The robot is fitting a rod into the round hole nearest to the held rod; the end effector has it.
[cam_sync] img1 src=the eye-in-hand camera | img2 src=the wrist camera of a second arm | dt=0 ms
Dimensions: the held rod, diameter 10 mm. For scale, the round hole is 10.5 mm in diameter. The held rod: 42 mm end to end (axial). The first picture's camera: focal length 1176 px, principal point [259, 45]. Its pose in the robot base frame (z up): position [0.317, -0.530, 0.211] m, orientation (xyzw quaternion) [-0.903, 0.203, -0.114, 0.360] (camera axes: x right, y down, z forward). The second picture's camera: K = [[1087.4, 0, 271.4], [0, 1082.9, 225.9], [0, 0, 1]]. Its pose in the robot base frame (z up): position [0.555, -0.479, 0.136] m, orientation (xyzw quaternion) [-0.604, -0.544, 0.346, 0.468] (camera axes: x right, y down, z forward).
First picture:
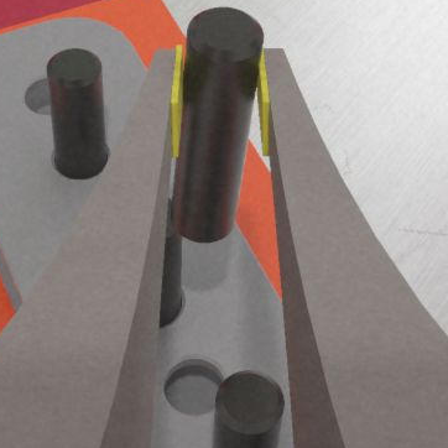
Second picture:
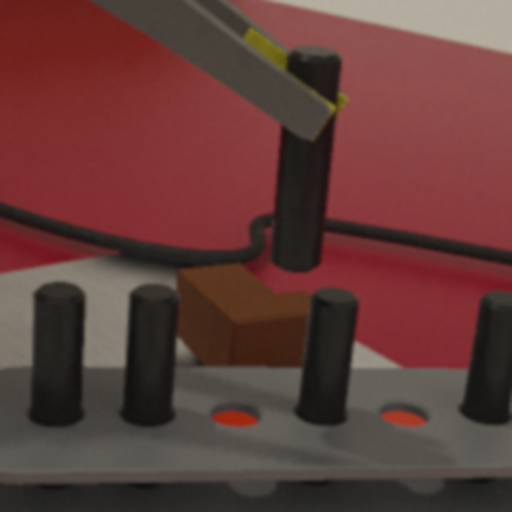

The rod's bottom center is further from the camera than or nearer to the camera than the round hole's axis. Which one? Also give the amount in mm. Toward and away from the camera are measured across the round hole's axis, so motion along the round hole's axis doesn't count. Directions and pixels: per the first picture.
further, 9.2 mm
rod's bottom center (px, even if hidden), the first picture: [202, 220]
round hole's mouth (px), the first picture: [194, 384]
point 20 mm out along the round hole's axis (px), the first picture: [197, 322]
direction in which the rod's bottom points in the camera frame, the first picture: [-0.11, 0.70, 0.71]
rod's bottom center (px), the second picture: [294, 264]
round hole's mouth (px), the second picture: [235, 412]
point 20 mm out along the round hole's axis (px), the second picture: [243, 323]
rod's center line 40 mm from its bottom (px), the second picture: [314, 60]
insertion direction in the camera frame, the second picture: [-0.09, 0.94, 0.32]
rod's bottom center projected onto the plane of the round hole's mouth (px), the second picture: [278, 422]
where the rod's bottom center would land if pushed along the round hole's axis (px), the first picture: [197, 336]

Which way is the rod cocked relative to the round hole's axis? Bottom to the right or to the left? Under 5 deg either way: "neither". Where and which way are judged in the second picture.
neither

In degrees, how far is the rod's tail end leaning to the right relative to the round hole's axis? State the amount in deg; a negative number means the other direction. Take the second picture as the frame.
-1

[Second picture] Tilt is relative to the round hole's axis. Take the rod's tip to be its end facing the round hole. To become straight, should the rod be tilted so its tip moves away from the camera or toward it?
It should be tilted so its tip moves toward the camera.
